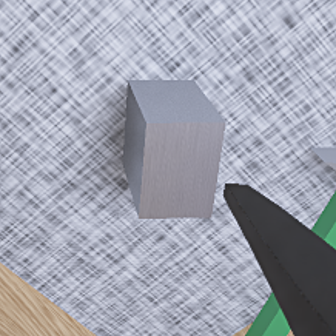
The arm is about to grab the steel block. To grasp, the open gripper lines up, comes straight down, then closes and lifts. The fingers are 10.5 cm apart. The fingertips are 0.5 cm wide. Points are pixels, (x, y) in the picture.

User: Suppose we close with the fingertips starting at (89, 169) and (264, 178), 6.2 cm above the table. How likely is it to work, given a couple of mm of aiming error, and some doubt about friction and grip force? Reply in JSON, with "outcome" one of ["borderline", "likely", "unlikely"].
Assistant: {"outcome": "borderline"}
